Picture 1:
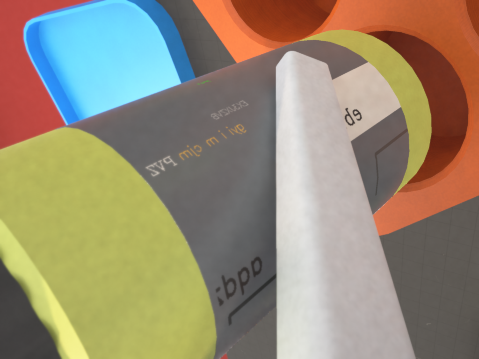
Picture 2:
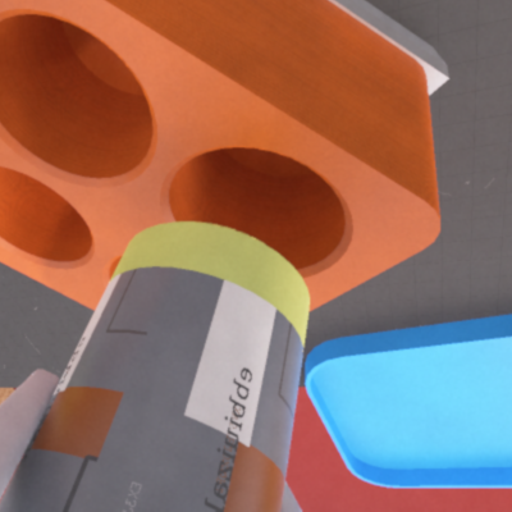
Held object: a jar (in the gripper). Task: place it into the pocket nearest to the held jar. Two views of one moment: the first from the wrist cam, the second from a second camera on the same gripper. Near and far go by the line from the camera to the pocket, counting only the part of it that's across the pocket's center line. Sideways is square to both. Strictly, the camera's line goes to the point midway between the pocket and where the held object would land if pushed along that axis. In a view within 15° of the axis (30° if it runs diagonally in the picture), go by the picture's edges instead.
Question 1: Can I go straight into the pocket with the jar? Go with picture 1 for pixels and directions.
No. Move the jar 4.6 mm toward the bottom of the picture and 3.2 mm to the far side. Then push it straight in.
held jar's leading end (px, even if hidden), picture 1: [347, 116]
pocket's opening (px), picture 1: [381, 114]
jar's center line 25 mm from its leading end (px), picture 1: [294, 149]
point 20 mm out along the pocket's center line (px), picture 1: [348, 136]
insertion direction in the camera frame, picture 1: [0.66, -0.40, 0.63]
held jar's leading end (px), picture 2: [214, 280]
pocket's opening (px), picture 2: [250, 222]
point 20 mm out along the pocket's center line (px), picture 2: [234, 280]
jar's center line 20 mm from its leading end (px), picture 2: [192, 351]
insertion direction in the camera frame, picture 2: [0.30, -0.70, 0.65]
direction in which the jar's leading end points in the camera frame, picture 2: [0.30, -0.70, 0.65]
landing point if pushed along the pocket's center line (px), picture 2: [232, 224]
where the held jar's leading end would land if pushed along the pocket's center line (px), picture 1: [381, 96]
